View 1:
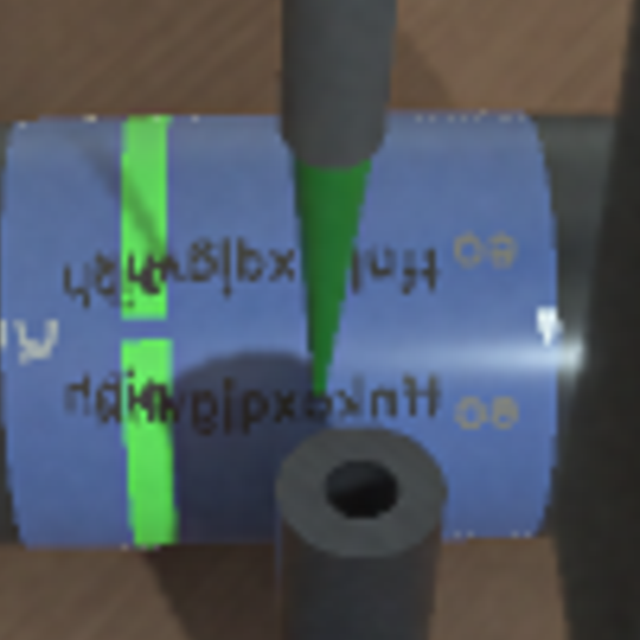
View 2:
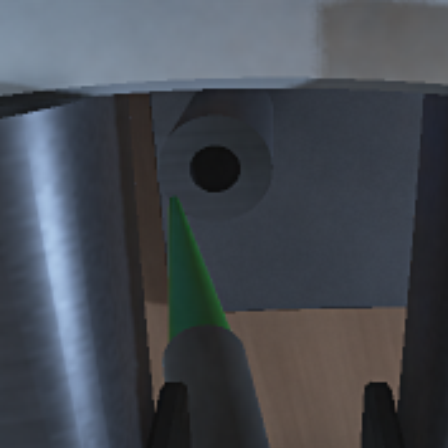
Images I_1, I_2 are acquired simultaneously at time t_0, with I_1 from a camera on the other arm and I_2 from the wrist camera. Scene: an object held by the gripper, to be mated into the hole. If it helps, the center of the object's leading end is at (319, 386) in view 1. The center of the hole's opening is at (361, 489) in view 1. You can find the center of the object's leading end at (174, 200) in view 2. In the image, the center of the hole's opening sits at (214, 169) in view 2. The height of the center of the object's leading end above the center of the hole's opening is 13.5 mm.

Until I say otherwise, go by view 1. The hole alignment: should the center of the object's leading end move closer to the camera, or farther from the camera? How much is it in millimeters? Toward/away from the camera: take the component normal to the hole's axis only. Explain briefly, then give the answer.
View 1: tip at (319, 386), hole at (361, 489)
View 2: tip at (174, 200), hole at (214, 169)
Let g be the gap along the axis, d the offset away from view 1's camera, and s the offset to the right in view 1
s ≈ -4.9 mm
In view 1 it looks 10.3 mm out along the axis: 0.63 g + 0.78 d + 0.01 s = 10.3
In view 2 it looks -4.6 mm across the axis (right is positive): -0.88 d + 0.48 s = -4.6
Solving: g = 13.3 mm, d = 2.6 mm
Answer: Closer, 2.6 mm

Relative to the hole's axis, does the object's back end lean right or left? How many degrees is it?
Right, 1 deg

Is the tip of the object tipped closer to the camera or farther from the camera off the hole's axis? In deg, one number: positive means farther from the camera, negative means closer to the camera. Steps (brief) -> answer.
Tip at (319, 386)
50 mm back along its center line: (334, 91)
If it were straight, that would be at (330, 1)
The difference has a component of 79.2 px closer to the camera
At about 7.37 px/mm, that's 79.2 / 7.37 = 10.7 mm
Its back end leans asin(10.7 / 50) = 12° that way, so its tip points farther from the camera
Answer: 12
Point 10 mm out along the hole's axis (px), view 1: (365, 429)
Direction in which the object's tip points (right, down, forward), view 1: [0.01, 0.43, 0.90]
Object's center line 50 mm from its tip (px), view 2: (209, 385)
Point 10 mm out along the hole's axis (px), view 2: (210, 183)
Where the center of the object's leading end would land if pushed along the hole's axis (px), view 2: (182, 179)
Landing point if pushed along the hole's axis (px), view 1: (316, 469)

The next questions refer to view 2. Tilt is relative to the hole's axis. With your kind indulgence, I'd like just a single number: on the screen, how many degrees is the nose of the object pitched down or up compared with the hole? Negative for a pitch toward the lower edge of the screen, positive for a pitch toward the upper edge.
+8°
